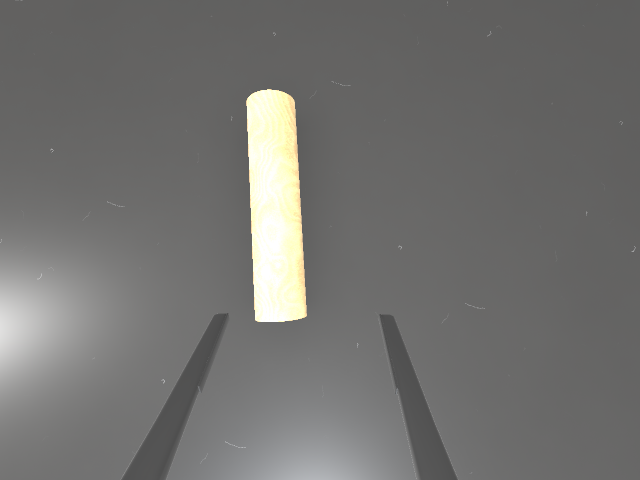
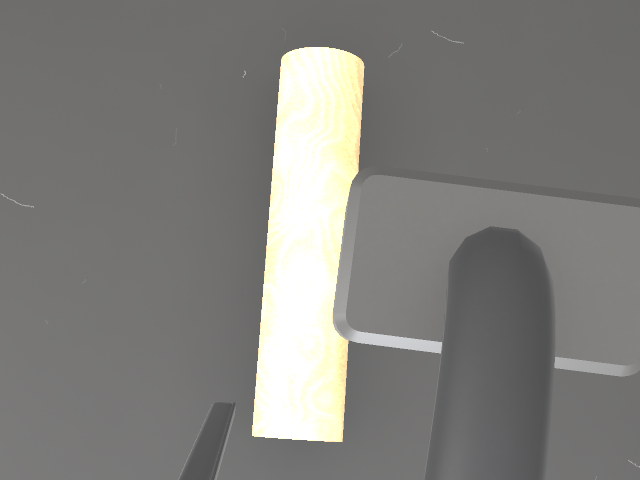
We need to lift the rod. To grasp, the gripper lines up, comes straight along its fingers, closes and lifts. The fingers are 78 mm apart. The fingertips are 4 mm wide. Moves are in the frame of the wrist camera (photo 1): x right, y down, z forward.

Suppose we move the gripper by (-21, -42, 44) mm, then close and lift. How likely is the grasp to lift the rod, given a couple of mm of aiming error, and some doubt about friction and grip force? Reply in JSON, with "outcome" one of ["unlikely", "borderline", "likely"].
{"outcome": "borderline"}

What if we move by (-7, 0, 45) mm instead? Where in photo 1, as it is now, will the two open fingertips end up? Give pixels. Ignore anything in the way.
(238, 299) and (354, 299)

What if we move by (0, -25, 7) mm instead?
(232, 266) and (376, 267)

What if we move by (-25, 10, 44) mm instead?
(210, 315) and (327, 315)

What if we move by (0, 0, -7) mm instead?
(225, 319) and (381, 320)

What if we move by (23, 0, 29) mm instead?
(281, 304) and (407, 304)

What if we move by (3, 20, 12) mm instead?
(241, 345) and (379, 346)

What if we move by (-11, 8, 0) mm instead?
(207, 331) and (356, 332)

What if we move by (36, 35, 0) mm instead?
(298, 383) and (448, 384)
